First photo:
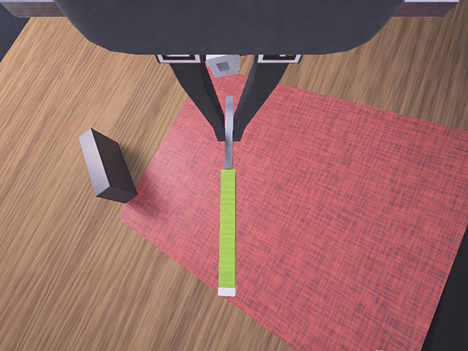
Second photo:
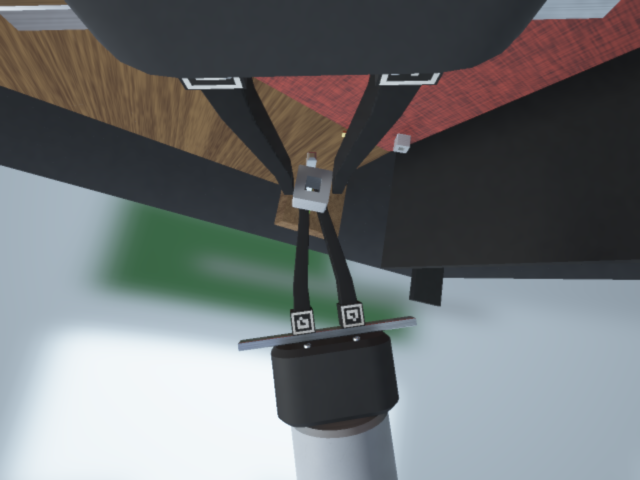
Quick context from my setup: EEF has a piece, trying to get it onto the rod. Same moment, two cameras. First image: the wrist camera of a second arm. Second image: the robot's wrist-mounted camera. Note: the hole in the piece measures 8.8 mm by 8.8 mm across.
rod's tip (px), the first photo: (229, 96)
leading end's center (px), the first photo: (223, 66)
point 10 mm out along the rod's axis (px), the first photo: (229, 87)
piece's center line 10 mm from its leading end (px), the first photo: (223, 56)
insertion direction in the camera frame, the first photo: [-0.01, 0.95, -0.30]
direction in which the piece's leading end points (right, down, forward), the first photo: [-0.02, 0.96, -0.29]
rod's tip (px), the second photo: (312, 155)
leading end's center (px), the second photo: (310, 194)
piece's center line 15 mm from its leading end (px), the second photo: (312, 186)
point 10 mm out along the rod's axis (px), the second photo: (313, 148)
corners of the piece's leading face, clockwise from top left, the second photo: (297, 176), (329, 182), (323, 213), (292, 206)
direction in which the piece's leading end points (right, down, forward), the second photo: [-0.08, 0.20, 0.98]
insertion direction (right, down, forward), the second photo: [-0.07, 0.21, 0.98]
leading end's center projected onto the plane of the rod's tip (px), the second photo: (310, 197)
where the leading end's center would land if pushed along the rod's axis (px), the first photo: (223, 72)
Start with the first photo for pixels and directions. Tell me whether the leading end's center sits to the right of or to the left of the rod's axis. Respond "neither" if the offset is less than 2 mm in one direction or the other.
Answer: left
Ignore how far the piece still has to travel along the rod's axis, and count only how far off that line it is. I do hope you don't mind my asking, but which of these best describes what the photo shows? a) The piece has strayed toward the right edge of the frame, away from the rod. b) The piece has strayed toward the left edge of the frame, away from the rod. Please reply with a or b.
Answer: b
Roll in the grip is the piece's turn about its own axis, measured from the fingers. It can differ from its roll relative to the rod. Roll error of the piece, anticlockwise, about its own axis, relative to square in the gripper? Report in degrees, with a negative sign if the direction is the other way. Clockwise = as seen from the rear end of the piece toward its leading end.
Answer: -11
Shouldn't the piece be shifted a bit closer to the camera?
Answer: No
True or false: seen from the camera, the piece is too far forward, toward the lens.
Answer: True
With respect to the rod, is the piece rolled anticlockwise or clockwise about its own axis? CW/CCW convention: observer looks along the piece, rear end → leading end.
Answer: clockwise
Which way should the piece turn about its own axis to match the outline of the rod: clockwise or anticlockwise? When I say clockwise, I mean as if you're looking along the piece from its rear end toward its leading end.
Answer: anticlockwise
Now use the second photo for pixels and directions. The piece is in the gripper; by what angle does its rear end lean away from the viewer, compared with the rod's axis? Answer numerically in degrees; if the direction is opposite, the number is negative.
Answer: 0
